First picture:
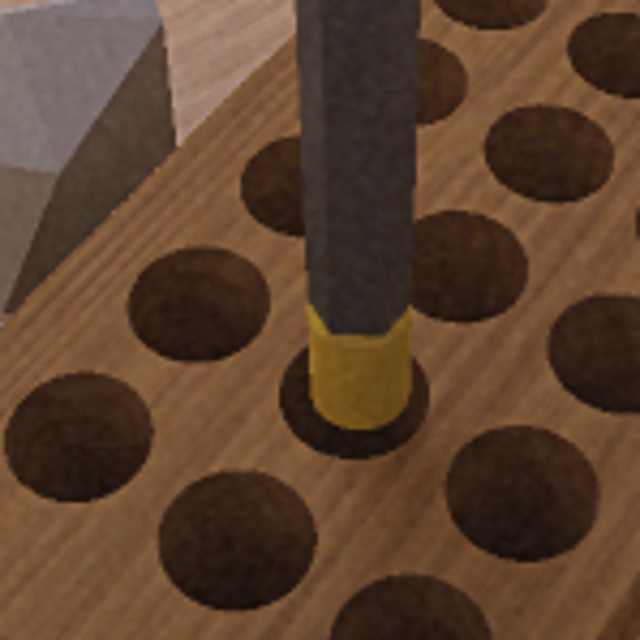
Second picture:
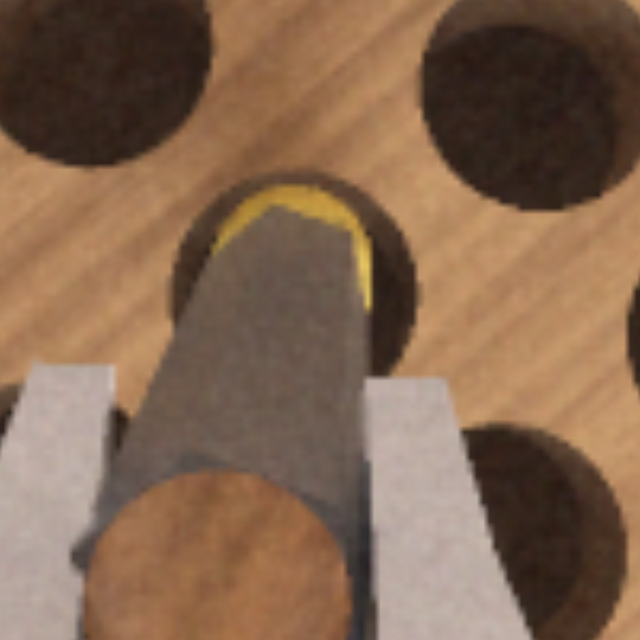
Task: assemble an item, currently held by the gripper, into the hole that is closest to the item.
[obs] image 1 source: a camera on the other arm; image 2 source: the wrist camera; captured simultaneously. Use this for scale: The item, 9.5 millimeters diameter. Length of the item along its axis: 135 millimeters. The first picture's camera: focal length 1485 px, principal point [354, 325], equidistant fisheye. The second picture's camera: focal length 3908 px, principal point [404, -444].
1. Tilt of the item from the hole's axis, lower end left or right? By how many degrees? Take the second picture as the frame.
right, 1.1°
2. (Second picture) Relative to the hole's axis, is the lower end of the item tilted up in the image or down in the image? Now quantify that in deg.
up, 7.5°
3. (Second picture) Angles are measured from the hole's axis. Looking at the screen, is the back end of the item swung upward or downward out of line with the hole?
downward
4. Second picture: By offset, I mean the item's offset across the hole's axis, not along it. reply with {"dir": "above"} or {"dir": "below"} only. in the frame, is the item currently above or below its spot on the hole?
{"dir": "above"}
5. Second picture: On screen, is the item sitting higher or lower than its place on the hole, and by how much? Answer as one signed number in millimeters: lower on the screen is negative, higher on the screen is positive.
+1.7 mm
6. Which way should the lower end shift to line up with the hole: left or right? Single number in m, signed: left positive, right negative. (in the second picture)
-0.0001
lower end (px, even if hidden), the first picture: [360, 397]
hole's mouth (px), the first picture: [354, 394]
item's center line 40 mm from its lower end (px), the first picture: [357, 69]
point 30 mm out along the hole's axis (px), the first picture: [358, 199]
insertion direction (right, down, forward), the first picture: [-0.01, 0.57, 0.82]
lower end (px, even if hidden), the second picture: [292, 264]
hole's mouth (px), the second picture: [294, 295]
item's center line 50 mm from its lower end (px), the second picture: [271, 361]
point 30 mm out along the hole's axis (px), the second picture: [294, 274]
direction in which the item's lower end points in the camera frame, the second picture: [-0.01, 0.09, 1.00]
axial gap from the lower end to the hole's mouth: 0.0019 m
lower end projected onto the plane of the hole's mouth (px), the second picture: [292, 266]
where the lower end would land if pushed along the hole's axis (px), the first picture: [359, 408]
